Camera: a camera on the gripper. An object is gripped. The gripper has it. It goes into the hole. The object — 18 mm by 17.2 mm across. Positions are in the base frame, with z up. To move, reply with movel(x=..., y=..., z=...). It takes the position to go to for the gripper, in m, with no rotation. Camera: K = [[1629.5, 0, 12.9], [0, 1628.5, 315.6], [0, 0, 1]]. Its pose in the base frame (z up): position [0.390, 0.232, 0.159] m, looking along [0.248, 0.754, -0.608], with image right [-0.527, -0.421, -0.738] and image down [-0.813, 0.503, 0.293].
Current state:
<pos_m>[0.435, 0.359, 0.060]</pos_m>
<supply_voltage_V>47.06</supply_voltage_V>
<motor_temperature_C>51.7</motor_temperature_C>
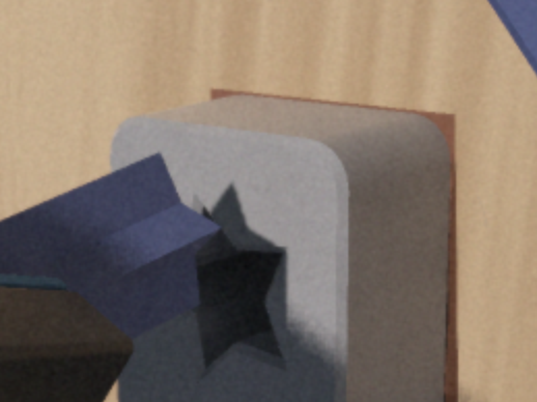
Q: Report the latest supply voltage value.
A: 47.06 V
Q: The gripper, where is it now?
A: [0.435, 0.359, 0.060]
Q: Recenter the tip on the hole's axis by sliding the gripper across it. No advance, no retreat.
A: movel(x=0.428, y=0.367, z=0.061)
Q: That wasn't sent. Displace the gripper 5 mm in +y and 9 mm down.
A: movel(x=0.435, y=0.364, z=0.051)
